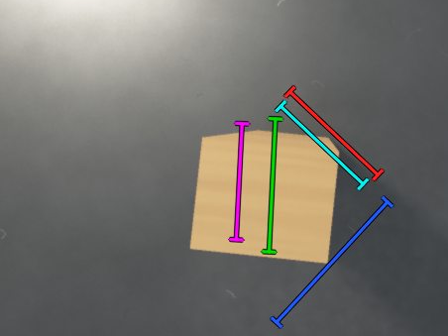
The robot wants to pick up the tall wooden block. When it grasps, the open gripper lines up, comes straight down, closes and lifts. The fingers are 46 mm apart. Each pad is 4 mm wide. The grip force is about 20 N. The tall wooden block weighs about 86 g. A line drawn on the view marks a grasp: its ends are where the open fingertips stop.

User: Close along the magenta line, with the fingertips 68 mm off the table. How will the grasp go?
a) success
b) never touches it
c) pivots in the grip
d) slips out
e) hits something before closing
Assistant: a
